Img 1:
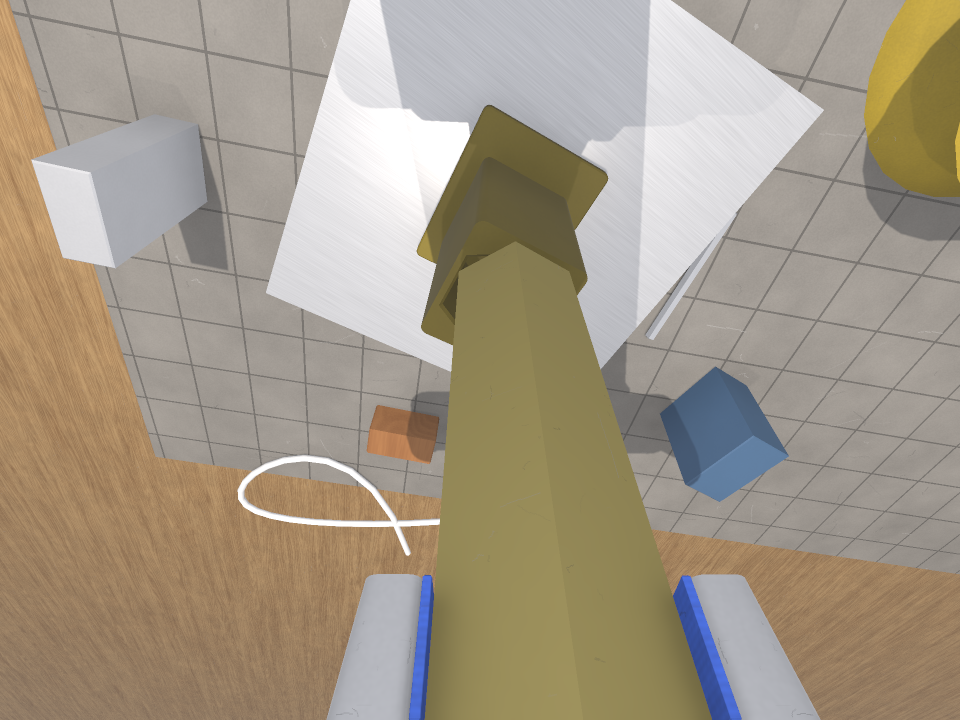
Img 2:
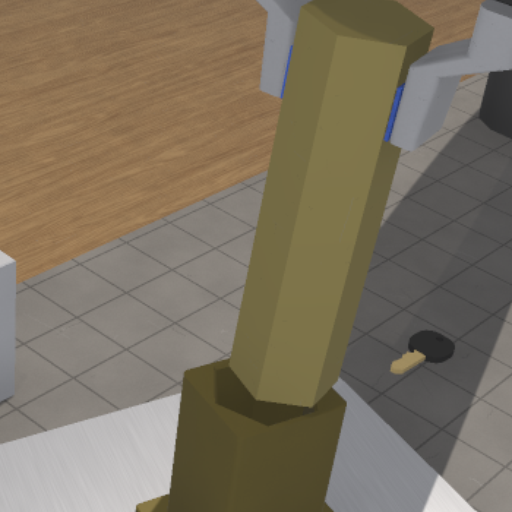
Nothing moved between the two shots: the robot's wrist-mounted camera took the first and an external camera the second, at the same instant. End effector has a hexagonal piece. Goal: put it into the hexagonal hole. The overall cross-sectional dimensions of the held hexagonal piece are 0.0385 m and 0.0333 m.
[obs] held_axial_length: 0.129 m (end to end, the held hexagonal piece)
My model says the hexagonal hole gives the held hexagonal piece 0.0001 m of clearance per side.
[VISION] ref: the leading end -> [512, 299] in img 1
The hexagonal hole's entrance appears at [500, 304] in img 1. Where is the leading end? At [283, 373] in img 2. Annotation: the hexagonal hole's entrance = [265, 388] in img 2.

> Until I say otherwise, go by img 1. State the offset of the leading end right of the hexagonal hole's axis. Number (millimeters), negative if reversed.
3.8

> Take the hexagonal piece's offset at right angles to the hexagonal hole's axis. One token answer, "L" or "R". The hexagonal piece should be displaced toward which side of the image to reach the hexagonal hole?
L

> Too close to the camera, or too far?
Too close.

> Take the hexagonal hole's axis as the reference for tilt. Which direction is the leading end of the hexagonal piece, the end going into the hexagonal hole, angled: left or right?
left

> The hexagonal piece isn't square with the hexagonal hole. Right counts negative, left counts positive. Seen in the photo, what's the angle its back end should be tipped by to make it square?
2°

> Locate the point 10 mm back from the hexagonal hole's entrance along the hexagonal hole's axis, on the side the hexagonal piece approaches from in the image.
[500, 320]

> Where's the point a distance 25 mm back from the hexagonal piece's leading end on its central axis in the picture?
[517, 344]

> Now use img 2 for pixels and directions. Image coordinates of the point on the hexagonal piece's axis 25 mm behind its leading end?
[297, 315]

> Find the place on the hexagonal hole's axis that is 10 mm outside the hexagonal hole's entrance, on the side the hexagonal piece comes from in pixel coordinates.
[269, 365]

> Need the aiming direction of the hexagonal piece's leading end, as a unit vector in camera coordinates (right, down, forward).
[-0.15, 0.77, 0.61]

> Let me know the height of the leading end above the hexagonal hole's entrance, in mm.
5.4

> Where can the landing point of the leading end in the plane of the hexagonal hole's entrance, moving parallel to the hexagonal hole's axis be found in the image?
[281, 385]

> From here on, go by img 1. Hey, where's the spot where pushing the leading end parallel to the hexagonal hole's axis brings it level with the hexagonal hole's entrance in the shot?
[512, 290]

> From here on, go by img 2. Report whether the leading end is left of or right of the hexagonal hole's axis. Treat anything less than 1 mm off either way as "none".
Right

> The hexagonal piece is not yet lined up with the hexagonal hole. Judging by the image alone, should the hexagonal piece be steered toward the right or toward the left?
Toward the left

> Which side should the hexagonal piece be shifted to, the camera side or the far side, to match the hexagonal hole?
The camera side, 3.3 mm.

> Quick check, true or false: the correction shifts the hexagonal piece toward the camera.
True
